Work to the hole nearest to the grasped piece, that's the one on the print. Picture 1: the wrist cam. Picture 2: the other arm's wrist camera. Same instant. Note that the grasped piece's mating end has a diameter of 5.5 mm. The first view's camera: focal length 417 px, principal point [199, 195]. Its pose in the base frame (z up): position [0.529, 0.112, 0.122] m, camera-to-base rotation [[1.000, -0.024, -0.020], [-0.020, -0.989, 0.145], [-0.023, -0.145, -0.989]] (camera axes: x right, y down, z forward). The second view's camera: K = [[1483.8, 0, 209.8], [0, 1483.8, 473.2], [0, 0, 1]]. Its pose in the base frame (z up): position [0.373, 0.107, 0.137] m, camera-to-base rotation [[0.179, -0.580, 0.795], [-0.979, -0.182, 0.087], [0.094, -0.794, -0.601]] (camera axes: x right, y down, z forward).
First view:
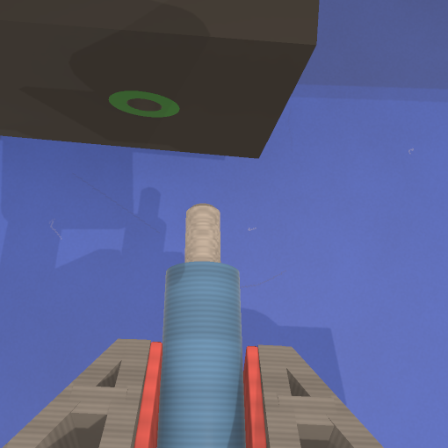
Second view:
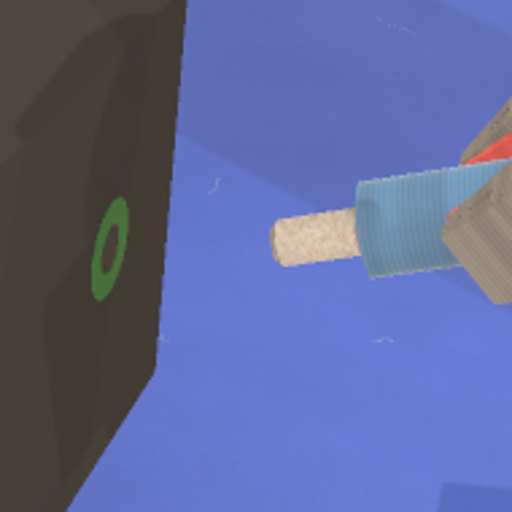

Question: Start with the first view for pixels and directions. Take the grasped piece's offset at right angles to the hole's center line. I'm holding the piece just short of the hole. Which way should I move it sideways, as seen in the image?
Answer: Left.

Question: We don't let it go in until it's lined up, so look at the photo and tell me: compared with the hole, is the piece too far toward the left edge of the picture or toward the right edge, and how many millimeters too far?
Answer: Toward the right edge, 11.5 mm

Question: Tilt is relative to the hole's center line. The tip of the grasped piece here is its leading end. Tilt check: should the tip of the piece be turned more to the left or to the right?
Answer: right

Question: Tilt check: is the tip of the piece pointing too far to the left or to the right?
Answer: left

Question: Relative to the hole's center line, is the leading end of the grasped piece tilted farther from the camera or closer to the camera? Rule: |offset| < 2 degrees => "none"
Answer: farther

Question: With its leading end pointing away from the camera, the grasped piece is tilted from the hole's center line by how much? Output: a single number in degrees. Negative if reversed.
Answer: 21
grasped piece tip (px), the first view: [203, 208]
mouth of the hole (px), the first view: [144, 104]
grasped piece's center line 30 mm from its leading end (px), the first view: [201, 416]
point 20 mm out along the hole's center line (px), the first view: [130, 223]
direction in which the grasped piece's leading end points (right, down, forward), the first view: [0.01, -0.88, 0.48]
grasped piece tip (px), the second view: [274, 244]
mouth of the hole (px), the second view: [109, 249]
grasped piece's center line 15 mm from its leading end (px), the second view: [400, 225]
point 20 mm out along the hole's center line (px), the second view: [279, 289]
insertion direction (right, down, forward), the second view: [-0.95, -0.25, 0.18]
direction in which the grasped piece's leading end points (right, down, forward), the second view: [-0.95, 0.10, 0.31]
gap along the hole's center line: 16.4 mm
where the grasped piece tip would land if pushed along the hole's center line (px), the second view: [142, 213]
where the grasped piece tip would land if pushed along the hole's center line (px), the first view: [212, 112]

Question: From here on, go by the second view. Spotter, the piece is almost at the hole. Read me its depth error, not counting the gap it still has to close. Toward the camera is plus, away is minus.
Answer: -10.4 mm

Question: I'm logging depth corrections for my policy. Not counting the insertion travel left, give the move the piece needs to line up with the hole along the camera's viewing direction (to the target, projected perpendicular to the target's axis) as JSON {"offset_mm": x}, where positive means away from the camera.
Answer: {"offset_mm": -10.4}
